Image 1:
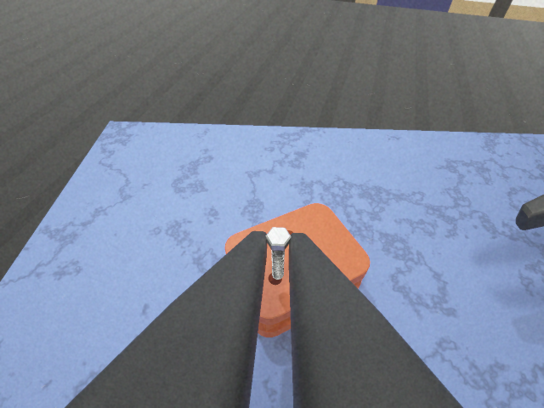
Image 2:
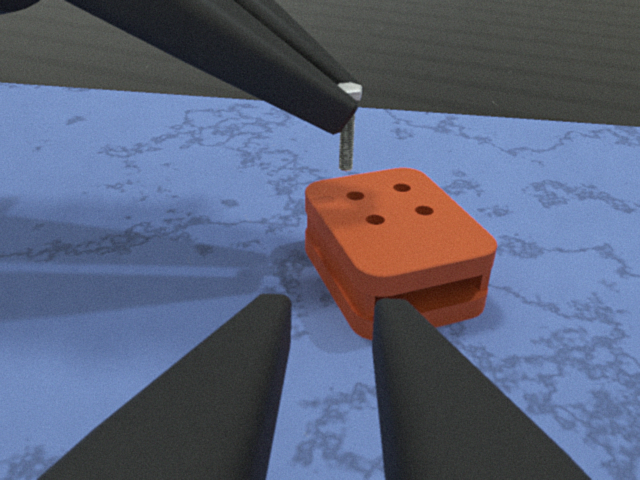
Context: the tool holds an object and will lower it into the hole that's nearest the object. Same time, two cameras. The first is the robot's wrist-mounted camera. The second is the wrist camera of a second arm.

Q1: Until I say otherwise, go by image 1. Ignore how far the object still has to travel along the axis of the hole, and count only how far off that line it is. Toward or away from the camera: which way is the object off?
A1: Toward the camera
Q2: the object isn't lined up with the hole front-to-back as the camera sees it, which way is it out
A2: forward, toward the camera
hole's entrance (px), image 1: [275, 278]
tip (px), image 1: [277, 274]
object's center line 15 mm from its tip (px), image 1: [278, 255]
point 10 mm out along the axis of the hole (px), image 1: [275, 267]
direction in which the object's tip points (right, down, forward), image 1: [0.01, 0.66, 0.75]
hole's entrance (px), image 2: [355, 195]
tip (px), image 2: [345, 168]
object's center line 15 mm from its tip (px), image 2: [347, 126]
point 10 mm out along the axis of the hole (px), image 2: [356, 170]
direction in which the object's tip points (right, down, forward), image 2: [-0.01, 0.84, 0.54]
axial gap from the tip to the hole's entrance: 10.8 mm
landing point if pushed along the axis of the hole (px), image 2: [344, 196]
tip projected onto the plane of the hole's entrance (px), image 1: [277, 286]
